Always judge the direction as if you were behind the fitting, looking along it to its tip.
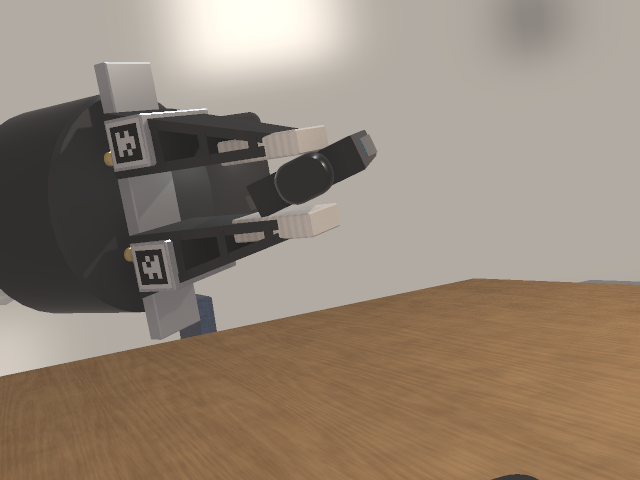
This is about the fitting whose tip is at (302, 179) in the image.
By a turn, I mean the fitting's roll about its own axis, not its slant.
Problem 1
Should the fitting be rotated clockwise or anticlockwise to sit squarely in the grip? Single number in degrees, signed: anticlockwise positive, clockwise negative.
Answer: 17
